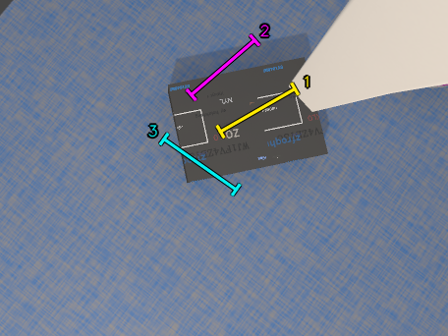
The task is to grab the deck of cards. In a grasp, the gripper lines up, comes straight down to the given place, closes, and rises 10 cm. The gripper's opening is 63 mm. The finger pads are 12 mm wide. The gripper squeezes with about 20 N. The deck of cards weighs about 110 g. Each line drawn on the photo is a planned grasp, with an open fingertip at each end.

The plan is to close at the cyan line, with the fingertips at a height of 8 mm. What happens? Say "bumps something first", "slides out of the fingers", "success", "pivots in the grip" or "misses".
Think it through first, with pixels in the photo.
Open fingertips: (164, 139) and (236, 189)
Way in: clear.
The fingers overlap it by 11 mm from their tips.
They meet a corner or a slope.
That's too steep for friction to hold.
Answer: slides out of the fingers
